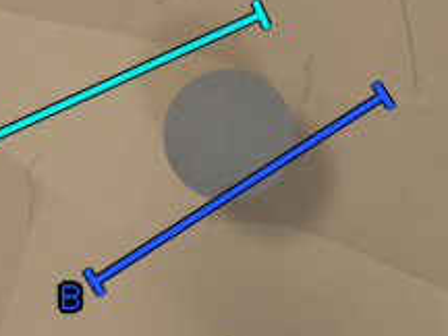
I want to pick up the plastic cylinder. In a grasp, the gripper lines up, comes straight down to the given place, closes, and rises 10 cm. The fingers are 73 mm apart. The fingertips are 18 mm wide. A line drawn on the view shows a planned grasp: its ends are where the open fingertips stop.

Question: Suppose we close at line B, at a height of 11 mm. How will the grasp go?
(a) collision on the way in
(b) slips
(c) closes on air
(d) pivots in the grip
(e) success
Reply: e
